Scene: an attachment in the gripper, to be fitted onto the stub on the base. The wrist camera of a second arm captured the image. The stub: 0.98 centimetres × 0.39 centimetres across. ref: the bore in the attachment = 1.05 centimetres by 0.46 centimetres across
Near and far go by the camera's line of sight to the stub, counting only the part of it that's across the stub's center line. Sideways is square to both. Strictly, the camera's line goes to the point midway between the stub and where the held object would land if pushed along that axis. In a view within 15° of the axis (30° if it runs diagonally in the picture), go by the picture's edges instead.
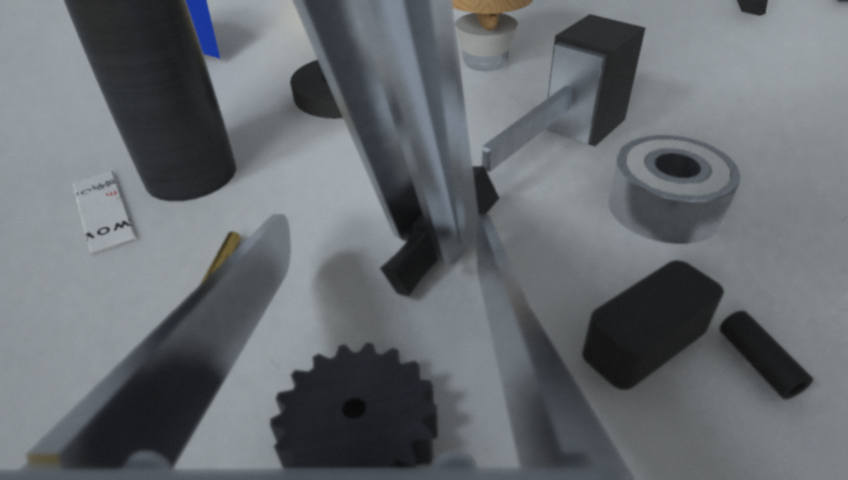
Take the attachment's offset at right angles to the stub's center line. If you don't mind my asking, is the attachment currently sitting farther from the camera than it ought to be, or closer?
farther

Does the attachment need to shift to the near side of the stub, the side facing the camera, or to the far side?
near

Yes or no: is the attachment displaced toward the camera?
No

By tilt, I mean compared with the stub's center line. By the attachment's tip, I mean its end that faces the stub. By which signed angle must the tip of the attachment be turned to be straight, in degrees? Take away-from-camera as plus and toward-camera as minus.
+4°

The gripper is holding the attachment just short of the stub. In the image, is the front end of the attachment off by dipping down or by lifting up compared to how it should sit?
up

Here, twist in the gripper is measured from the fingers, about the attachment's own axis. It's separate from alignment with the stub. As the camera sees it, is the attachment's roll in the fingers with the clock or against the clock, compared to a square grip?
against the clock

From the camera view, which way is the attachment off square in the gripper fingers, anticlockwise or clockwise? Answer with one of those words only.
anticlockwise

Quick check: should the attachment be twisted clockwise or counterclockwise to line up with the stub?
clockwise

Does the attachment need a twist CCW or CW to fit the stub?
It needs a 24° twist CW.

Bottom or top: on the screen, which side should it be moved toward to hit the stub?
top

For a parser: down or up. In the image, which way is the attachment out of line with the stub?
down

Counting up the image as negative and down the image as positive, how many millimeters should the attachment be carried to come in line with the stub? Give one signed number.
-6.0 mm
